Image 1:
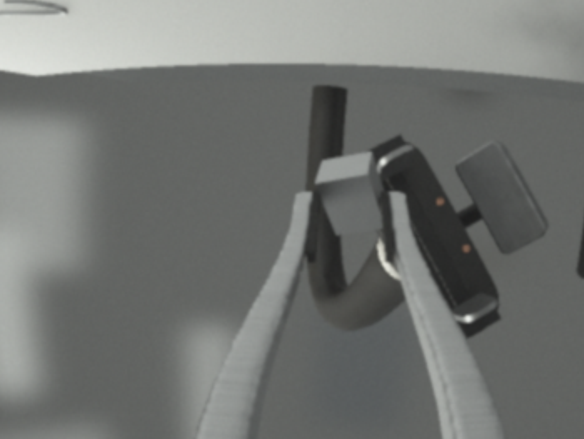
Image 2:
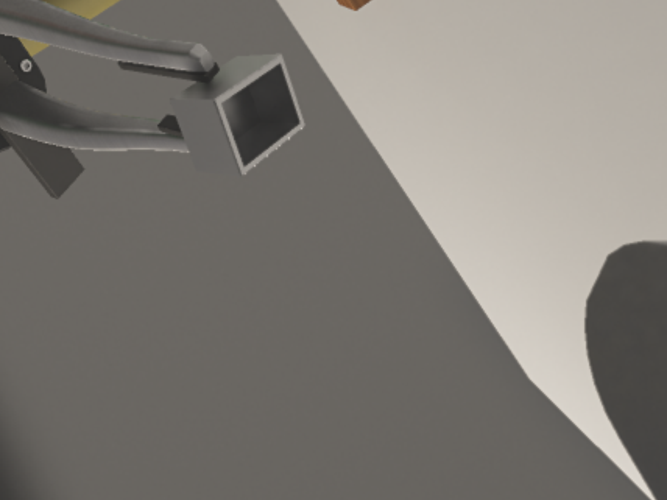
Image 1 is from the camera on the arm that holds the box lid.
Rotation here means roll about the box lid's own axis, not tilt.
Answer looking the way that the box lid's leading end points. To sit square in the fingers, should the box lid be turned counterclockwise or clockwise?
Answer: Clockwise
